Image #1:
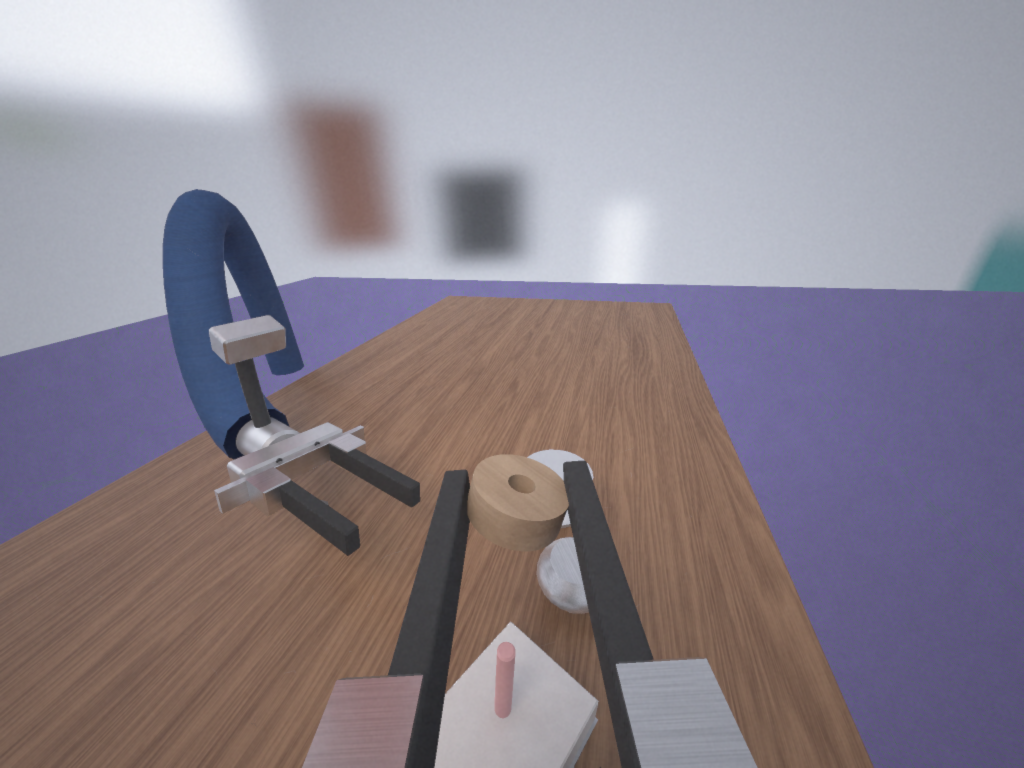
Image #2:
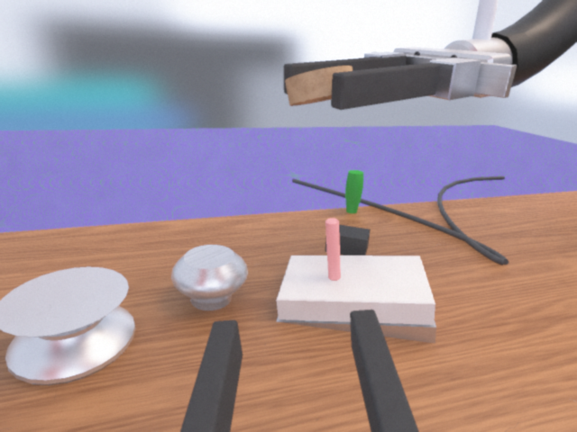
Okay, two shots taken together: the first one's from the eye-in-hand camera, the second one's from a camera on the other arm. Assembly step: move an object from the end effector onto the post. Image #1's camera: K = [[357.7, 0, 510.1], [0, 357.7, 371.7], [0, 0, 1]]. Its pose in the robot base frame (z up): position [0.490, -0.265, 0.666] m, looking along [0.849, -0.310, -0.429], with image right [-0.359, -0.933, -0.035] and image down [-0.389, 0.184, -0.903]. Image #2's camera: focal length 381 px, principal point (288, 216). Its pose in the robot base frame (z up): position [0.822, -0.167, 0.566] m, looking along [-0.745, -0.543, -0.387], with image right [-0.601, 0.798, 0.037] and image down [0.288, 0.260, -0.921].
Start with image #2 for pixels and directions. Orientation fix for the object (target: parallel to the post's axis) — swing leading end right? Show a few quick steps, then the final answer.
Leading end at (322, 99)
10 mm back along its center line: (319, 83)
If it were straight, that would be at (321, 83)
The difference has a component of 1.8 px left
At about 1.56 px/mm, that's 1.8 / 1.56 = 1.2 mm
Its rear end leans asin(1.2 / 10) = 7° that way, so its leading end points right
Final answer: No
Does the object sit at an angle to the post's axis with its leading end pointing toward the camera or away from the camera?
Toward
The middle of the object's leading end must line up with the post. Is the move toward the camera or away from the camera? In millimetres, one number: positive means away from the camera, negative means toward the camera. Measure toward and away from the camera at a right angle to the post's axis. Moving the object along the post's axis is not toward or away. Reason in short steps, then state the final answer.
Image #2: leading end at (322, 99), post at (332, 220)
Image #1: leading end at (513, 512), post at (506, 650)
Let g be the gap along the axis, d the offset away from image #2's camera, and s the offset to the right in image #2
s ≈ -2.9 mm
In image #2 it looks 78.9 mm out along the axis: 0.92 g + 0.38 d = 78.9
In image #1 it looks -0.5 mm across the axis (right is positive): 0.83 d - 0.55 s = -0.5
Solving: g = 86.8 mm, d = -2.5 mm
Final answer: 2.5
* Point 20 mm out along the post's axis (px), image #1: (507, 623)
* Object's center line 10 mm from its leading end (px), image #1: (518, 494)
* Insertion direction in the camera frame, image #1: [-0.04, 0.94, 0.34]
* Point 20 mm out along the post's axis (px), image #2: (330, 194)
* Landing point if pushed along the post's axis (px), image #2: (328, 221)
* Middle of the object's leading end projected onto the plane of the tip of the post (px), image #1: (505, 642)
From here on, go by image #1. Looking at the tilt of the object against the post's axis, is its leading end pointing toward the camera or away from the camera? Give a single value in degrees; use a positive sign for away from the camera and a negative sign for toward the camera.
-1
